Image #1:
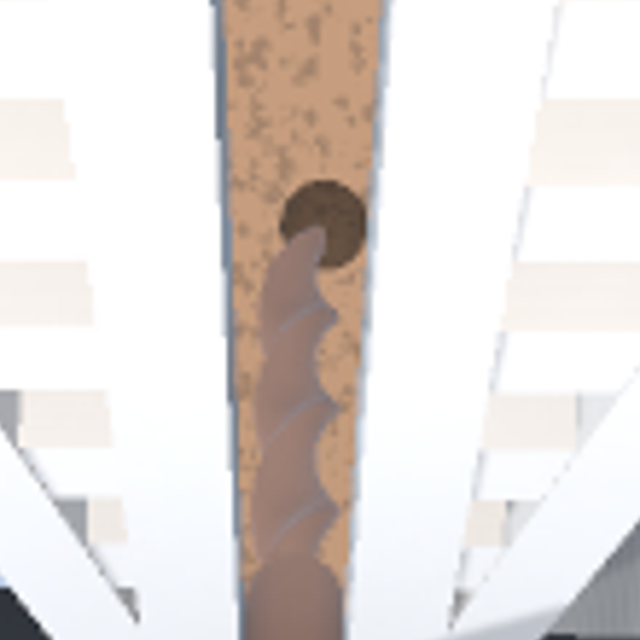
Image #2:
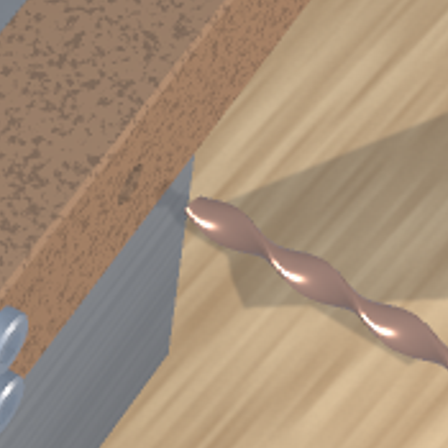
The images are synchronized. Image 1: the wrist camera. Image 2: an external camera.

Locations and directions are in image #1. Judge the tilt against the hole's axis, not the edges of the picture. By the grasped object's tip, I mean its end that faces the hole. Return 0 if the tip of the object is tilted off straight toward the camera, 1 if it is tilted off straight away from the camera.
0
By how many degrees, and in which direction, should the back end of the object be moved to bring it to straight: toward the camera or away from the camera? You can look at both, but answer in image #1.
2°, toward the camera
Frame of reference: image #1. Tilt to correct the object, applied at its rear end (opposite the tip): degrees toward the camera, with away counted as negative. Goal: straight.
2°
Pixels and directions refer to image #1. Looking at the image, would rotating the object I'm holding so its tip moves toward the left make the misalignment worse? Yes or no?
Yes
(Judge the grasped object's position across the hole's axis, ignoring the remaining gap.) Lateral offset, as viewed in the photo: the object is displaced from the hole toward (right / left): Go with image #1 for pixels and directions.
Left
